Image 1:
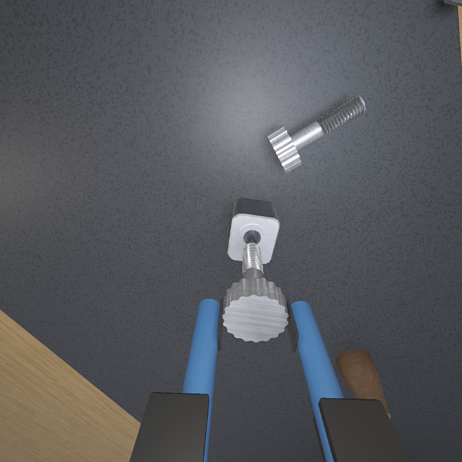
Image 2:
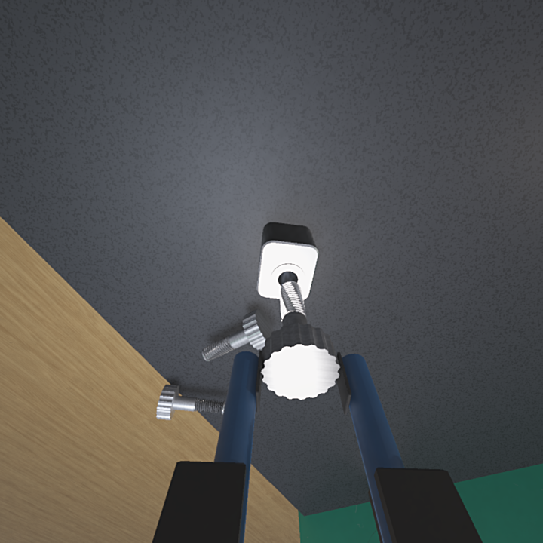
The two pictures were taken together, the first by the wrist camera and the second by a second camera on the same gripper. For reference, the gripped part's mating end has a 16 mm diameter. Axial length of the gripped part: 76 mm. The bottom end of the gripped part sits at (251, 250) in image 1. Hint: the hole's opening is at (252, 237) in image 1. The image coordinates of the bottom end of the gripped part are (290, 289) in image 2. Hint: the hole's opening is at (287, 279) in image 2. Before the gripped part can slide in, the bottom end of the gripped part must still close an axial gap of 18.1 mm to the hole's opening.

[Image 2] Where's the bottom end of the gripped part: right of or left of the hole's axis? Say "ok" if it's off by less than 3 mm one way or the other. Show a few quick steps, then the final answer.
Leading end at (290, 289), hole at (287, 279)
Gap along the axis ≈ 18.1 mm
Pushed straight in, it lands at (289, 277)
Its miss has a component of 1.3 px right
Scale that way ≈ 1.25 px/mm
Offset = 1.3 / 1.25 = 1.0 mm
Final answer: ok
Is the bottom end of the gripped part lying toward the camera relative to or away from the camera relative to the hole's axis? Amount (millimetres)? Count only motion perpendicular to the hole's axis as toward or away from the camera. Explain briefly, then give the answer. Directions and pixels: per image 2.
Image 2: leading end at (290, 289), hole at (287, 279)
Image 1: leading end at (251, 250), hole at (252, 237)
Let g be the gap along the axis, d the offset away from image 2's camera, and s the offset to the right in image 2
s ≈ 1.0 mm
In image 2 it looks 7.5 mm out along the axis: 0.51 g + 0.86 d = 7.5
In image 1 it looks 10.7 mm out along the axis: 0.49 g - 0.87 d + 0.03 s = 10.7
Solving: g = 18.1 mm, d = -2.0 mm
Final answer: toward, 2.0 mm
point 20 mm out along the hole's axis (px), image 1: (252, 249)
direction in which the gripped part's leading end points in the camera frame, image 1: [0.06, -0.45, 0.89]
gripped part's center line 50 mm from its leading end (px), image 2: (296, 336)
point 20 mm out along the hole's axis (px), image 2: (289, 293)
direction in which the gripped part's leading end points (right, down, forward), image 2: [0.00, -0.47, 0.88]
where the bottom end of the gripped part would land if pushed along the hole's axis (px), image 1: (251, 239)
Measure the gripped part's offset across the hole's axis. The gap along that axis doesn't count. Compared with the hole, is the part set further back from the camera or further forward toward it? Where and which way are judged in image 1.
Further back
